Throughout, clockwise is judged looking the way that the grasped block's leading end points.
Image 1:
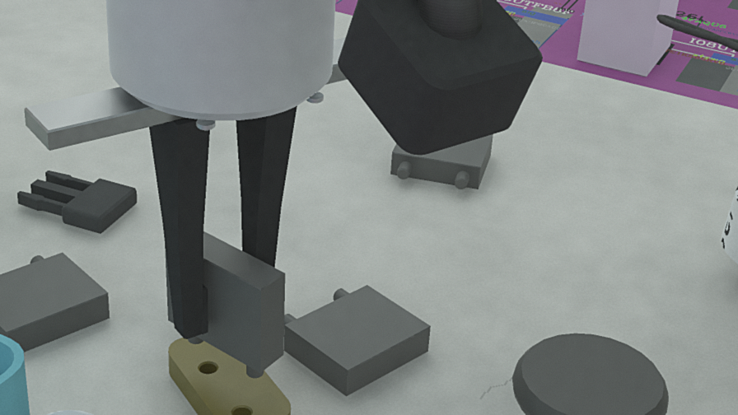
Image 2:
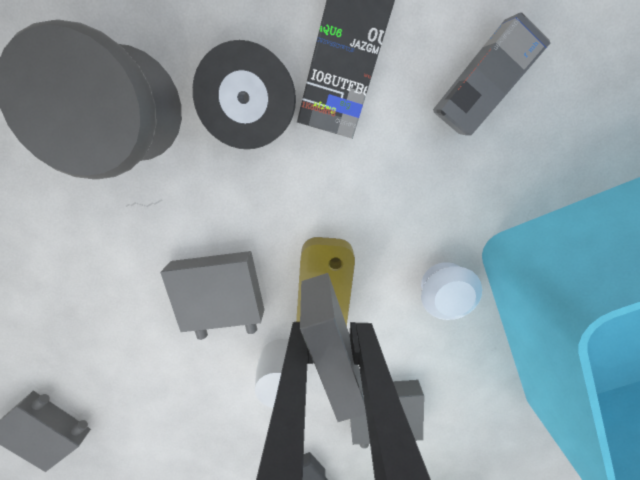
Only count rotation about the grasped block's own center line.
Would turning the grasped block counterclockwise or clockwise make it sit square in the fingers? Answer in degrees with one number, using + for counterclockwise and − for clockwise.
-19
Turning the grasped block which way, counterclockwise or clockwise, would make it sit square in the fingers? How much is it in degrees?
19° clockwise
